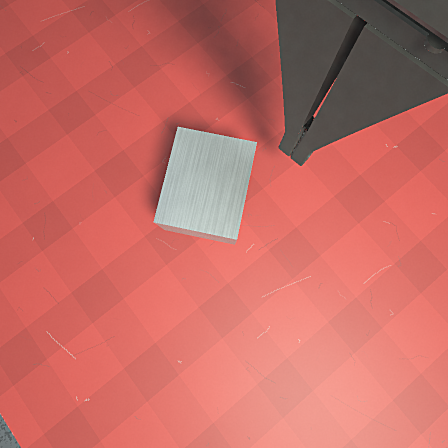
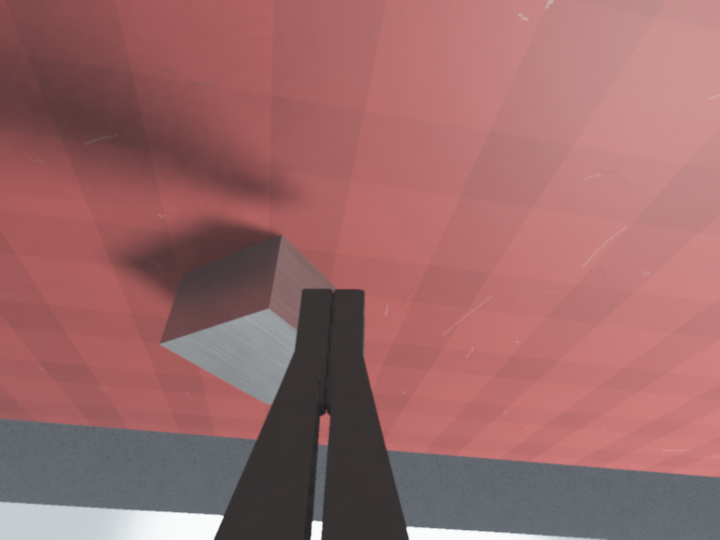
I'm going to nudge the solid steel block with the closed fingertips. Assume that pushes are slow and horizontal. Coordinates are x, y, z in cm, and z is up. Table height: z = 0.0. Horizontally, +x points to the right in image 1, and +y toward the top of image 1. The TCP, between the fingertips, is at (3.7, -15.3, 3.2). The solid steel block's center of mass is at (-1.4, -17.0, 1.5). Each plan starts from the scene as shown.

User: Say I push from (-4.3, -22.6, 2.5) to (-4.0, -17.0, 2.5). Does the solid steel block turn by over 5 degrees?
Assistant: Yes.

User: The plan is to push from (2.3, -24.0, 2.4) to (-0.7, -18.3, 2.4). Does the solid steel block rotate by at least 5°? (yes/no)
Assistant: no

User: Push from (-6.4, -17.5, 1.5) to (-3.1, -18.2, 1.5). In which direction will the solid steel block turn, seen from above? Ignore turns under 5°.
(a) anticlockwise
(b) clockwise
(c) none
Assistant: a

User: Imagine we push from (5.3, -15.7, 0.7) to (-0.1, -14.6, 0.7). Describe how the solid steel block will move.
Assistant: It slides, and turns counterclockwise by about 30° (seen from above).

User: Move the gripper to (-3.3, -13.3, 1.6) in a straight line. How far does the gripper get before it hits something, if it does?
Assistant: About 1.3 cm

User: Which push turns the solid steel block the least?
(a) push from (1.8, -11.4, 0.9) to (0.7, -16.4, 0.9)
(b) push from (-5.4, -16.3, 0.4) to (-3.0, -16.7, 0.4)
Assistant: (b)
